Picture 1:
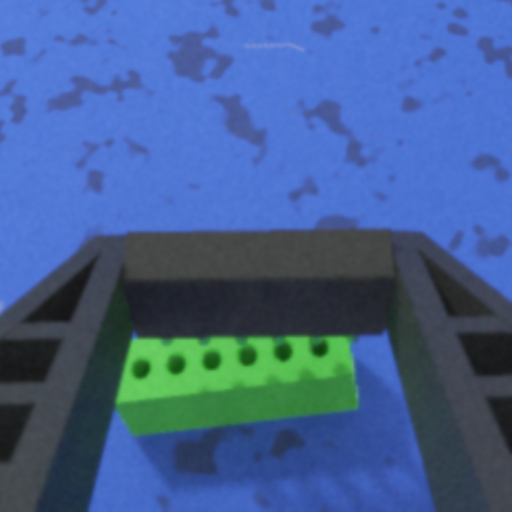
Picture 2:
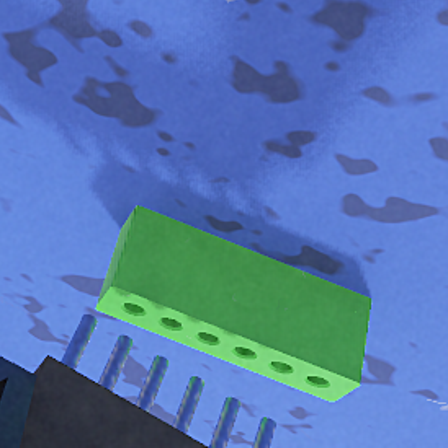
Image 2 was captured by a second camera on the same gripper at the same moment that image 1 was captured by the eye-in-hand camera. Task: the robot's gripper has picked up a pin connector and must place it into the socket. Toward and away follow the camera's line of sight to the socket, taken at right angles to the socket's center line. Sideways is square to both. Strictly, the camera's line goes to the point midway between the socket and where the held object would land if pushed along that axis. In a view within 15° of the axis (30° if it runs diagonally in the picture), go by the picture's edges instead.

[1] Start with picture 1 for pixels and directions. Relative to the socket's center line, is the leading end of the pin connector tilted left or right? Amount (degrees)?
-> 5.9 deg left

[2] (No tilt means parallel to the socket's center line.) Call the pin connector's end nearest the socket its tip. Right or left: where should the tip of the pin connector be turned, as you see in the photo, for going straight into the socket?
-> right

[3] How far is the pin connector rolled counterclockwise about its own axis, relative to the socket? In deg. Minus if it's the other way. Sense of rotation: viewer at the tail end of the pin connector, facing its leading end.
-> -2.8

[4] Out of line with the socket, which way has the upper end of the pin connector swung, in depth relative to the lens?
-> Toward the lens
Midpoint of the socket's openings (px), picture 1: (229, 357)
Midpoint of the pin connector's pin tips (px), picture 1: (260, 337)
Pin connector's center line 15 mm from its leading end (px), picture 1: (259, 293)
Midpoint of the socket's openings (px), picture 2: (226, 346)
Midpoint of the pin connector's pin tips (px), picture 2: (179, 370)
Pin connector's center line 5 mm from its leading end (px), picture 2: (165, 406)
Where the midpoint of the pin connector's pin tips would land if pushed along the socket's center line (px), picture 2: (189, 331)
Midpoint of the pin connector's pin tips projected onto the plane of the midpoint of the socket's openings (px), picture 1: (265, 354)
